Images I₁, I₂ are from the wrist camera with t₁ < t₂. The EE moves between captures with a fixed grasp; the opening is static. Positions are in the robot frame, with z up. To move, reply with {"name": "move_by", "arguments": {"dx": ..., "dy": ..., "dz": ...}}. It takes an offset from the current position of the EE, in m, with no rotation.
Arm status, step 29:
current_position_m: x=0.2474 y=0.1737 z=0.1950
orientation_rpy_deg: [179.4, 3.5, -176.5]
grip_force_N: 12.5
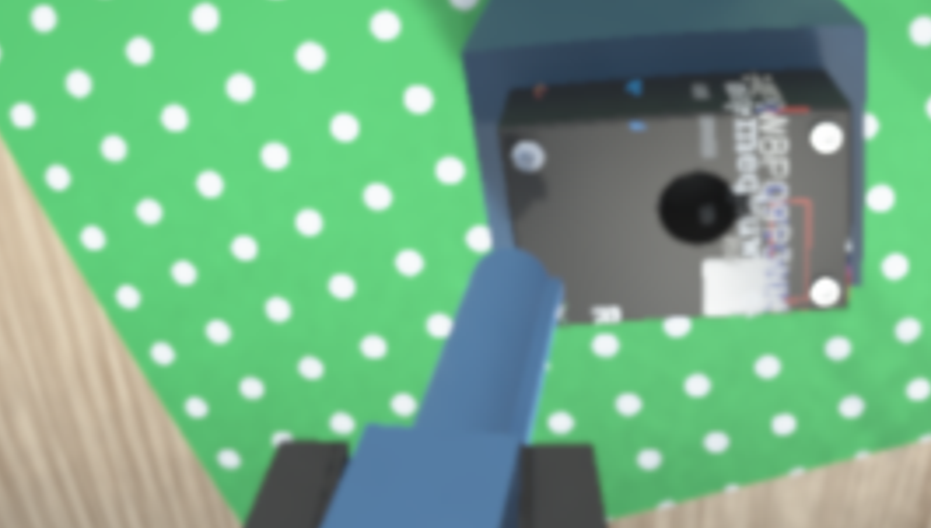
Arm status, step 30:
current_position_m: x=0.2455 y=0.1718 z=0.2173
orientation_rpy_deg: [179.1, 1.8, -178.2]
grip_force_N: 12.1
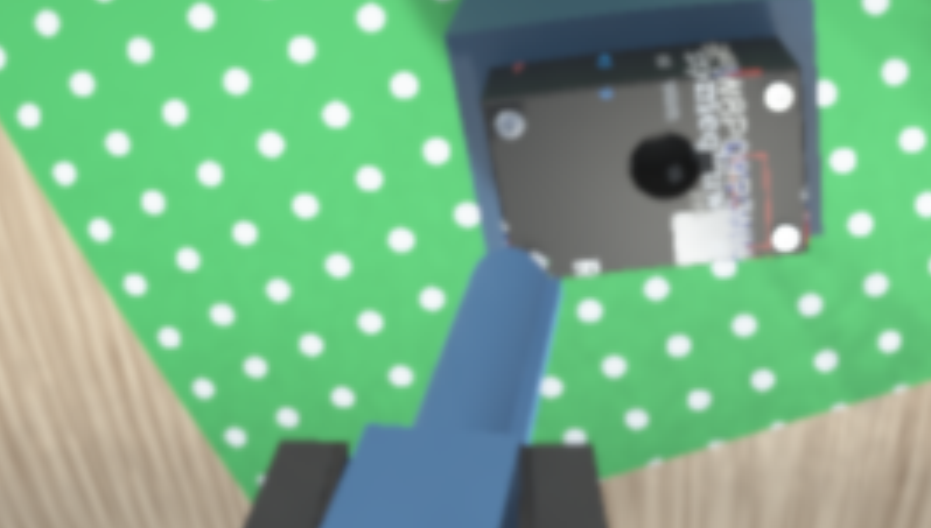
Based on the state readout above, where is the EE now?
x=0.2455 y=0.1718 z=0.2173
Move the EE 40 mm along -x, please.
{"name": "move_by", "arguments": {"dx": -0.0400, "dy": 0.0000, "dz": 0.0000}}
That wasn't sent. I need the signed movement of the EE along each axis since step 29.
x=-0.0019 y=-0.0019 z=0.0223
